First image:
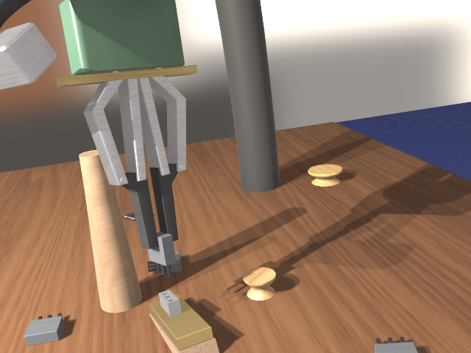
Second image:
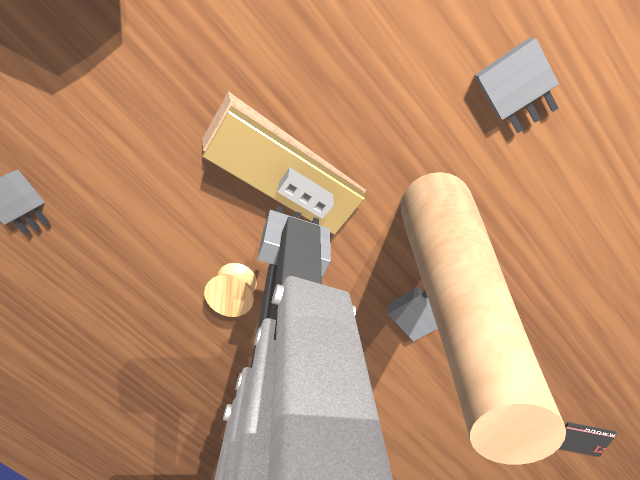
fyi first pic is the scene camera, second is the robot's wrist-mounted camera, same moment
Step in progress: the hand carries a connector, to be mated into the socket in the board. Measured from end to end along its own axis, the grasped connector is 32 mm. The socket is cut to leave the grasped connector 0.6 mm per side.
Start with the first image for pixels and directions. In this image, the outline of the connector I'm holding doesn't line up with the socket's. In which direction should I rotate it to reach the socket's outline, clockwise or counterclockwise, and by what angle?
Clockwise, 14°.

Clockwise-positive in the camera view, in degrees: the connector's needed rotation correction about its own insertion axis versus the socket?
14°

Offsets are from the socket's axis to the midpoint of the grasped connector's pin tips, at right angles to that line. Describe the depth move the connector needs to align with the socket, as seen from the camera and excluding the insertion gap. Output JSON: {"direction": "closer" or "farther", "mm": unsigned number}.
{"direction": "farther", "mm": 3.6}

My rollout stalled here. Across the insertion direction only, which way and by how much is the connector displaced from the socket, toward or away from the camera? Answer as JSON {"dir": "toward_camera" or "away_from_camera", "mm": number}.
{"dir": "toward_camera", "mm": 3.6}

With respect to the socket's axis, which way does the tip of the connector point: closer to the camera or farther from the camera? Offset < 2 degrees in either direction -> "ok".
ok
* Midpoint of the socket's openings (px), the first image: (168, 296)
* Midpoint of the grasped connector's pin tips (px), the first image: (165, 274)
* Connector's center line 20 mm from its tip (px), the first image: (160, 249)
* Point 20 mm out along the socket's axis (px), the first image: (163, 272)
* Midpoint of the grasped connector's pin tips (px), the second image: (297, 214)
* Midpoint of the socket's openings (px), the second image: (305, 198)
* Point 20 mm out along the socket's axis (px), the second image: (304, 219)
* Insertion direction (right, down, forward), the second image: [-0.01, -0.53, 0.85]
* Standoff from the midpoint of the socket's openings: 19.2 mm
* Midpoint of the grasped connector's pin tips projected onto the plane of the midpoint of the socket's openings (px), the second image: (299, 194)
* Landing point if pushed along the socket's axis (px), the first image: (169, 297)

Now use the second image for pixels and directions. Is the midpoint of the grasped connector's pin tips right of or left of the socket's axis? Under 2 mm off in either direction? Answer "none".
Left
